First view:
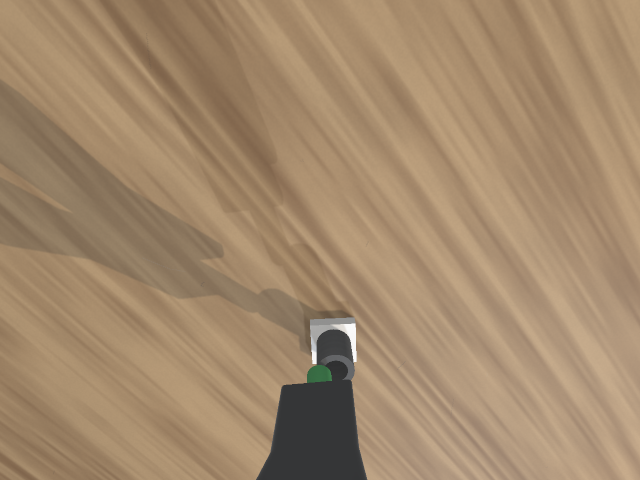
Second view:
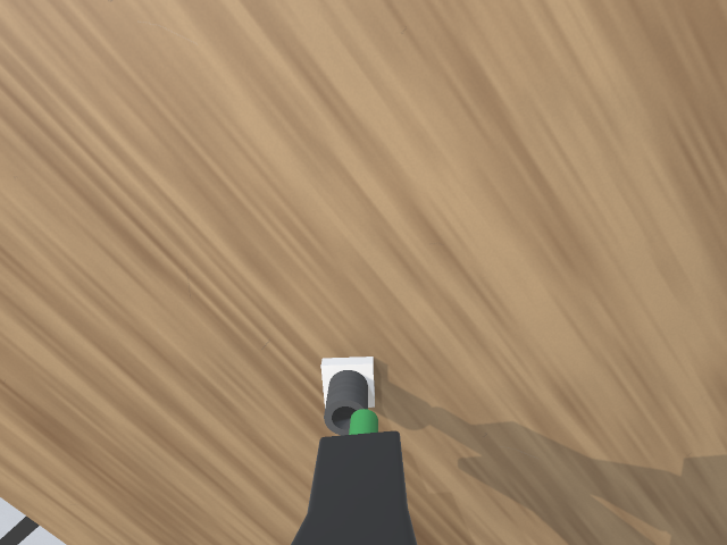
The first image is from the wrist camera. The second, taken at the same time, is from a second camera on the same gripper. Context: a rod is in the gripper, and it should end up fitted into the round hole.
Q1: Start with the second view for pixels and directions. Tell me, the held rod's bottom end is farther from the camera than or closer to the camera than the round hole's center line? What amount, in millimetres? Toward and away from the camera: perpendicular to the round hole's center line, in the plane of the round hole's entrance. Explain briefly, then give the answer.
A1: The second view: tip at (364, 420), round hole at (345, 418)
The first view: tip at (319, 375), round hole at (335, 371)
Let g be the gap along the axis, d the offset away from the second view's camera, and s the offset to the right in the second view
s ≈ 5.8 mm
In the second view it looks 0.1 mm out along the axis: 0.63 g + 0.78 d - 0.03 s = 0.1
In the first view it looks 1.0 mm out along the axis: 0.61 g - 0.78 d - 0.1 s = 1.0
Solving: g = 1.5 mm, d = -0.9 mm
=> Closer, 0.9 mm
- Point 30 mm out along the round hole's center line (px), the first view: (340, 441)
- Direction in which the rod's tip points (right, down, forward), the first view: [-0.04, -0.28, 0.96]
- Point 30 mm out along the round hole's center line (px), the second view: (338, 499)
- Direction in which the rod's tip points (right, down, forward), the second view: [0.05, -0.38, 0.93]
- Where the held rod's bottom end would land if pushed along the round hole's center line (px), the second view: (364, 416)
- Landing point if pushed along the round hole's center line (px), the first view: (319, 372)
